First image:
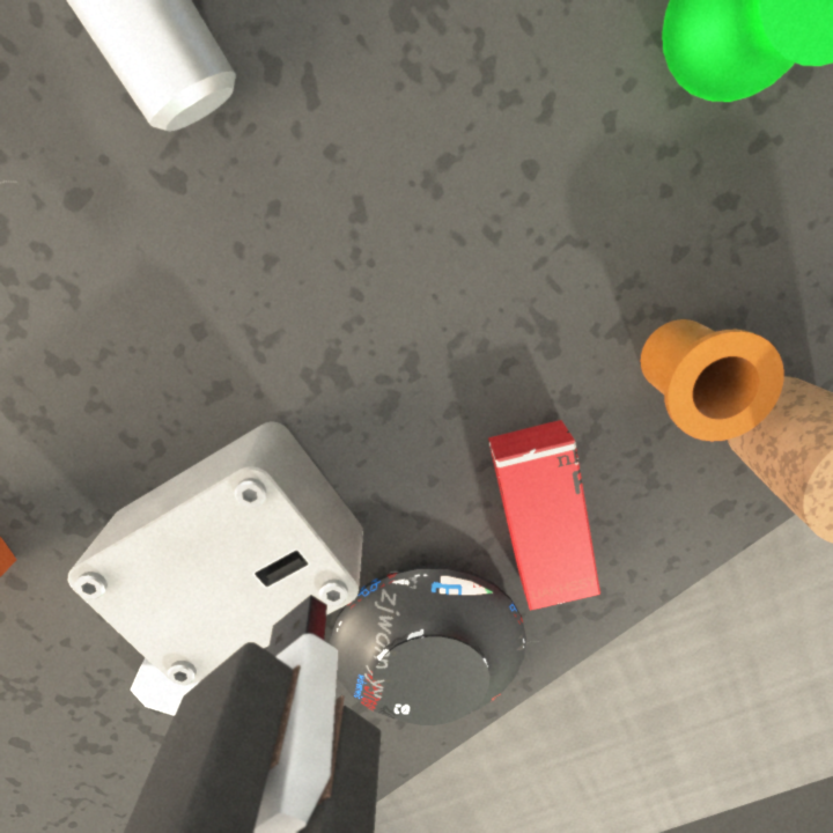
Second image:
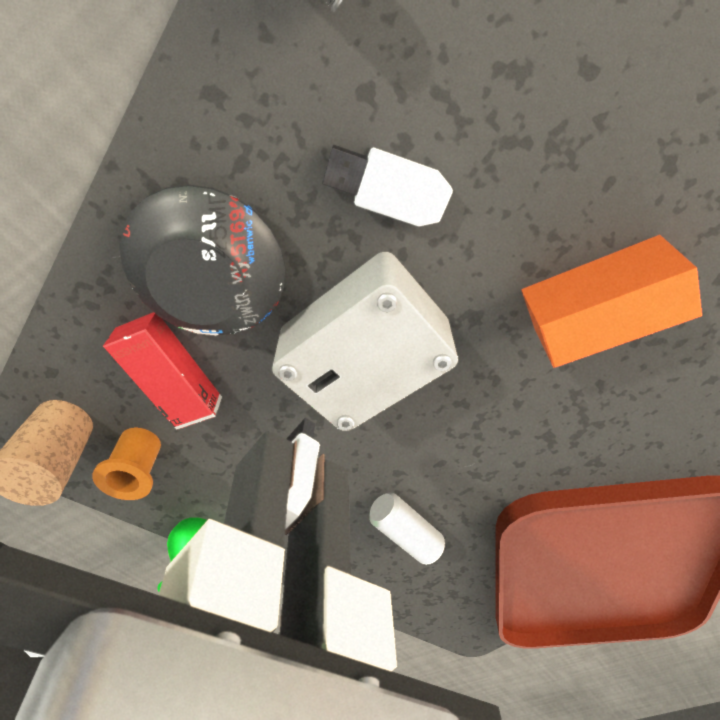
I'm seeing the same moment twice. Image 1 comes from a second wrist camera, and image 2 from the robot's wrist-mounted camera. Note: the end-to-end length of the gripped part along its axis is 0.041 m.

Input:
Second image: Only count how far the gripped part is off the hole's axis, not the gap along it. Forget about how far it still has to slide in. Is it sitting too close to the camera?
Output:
No
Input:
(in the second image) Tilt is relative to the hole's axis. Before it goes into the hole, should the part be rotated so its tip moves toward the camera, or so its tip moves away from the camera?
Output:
It should be rotated so its tip moves toward the camera.
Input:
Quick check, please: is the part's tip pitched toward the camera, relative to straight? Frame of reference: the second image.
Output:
No
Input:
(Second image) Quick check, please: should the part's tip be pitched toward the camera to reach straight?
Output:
Yes
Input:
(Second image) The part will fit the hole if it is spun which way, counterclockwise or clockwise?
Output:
clockwise
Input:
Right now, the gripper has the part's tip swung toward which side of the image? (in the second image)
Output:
Right
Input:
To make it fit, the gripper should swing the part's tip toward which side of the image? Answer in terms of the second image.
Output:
Left
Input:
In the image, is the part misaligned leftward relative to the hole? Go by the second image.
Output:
Yes
